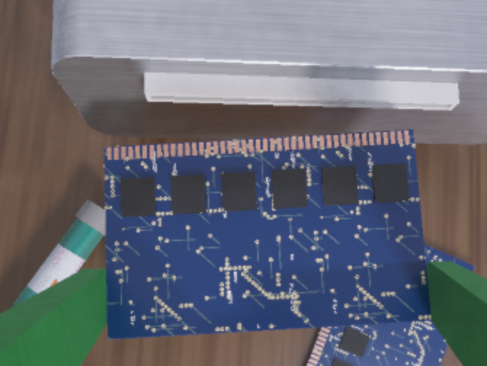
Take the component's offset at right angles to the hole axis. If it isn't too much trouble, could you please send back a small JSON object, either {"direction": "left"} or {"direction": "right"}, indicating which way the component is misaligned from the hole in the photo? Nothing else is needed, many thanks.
{"direction": "left"}
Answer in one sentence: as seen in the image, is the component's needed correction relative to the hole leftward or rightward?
Its needed correction is rightward.
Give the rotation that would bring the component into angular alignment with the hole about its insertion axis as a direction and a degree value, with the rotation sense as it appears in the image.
clockwise 6 deg
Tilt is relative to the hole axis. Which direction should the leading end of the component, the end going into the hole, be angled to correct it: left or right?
right
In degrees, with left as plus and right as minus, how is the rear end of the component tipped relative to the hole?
-2°
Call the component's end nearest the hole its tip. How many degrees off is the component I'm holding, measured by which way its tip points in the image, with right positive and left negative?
-2°
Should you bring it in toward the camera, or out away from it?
Out away from it
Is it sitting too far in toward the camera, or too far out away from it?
Too far in toward the camera
